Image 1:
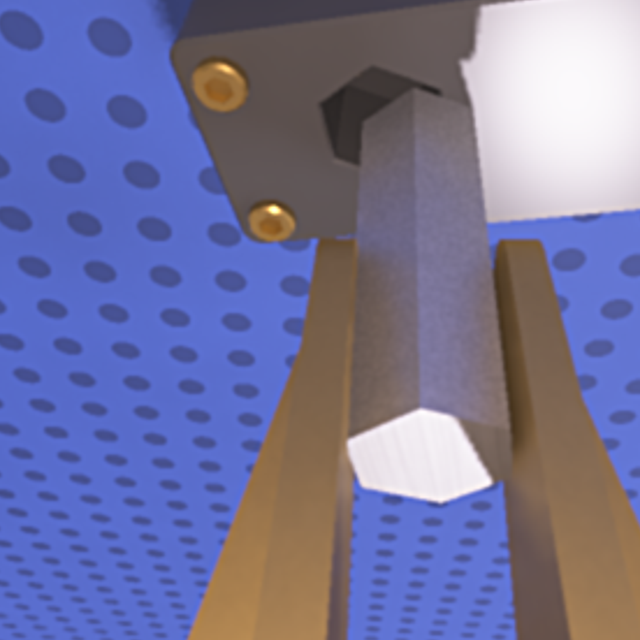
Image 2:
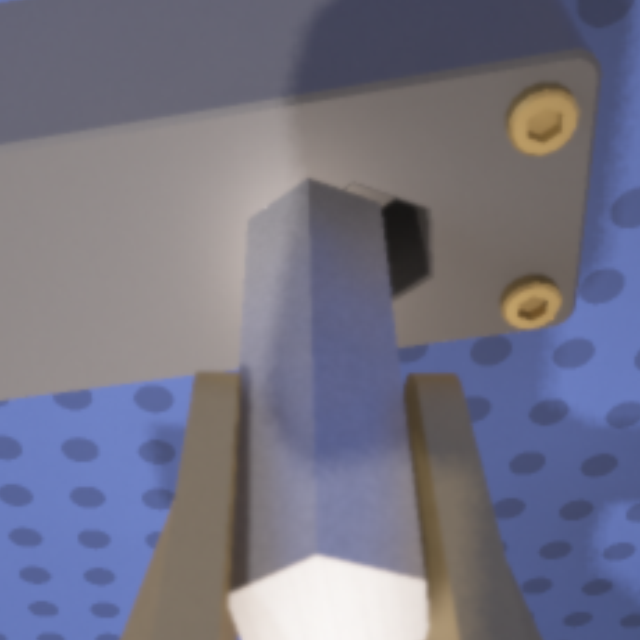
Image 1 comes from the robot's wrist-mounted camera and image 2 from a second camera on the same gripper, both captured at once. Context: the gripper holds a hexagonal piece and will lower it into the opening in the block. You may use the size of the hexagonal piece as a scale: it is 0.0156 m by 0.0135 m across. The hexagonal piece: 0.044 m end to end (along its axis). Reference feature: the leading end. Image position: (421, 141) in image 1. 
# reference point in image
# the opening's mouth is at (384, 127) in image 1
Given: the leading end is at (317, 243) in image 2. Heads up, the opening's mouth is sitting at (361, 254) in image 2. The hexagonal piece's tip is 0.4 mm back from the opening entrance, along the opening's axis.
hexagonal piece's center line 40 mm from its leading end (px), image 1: (430, 415)
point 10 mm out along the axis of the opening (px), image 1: (380, 179)
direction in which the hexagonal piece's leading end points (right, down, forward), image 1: [0.01, -0.74, 0.67]
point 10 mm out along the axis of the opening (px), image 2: (369, 314)
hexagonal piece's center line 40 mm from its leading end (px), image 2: (328, 565)
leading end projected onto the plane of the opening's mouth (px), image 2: (317, 241)
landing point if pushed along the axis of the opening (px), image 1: (421, 139)
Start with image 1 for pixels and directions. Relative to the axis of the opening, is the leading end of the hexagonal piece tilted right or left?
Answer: left
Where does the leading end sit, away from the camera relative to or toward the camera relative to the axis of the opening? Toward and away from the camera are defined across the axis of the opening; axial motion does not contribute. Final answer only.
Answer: away
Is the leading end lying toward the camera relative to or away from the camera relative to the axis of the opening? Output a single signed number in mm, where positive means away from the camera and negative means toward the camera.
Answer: 1.6
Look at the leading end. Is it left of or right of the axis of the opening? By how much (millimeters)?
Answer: right, 4.7 mm
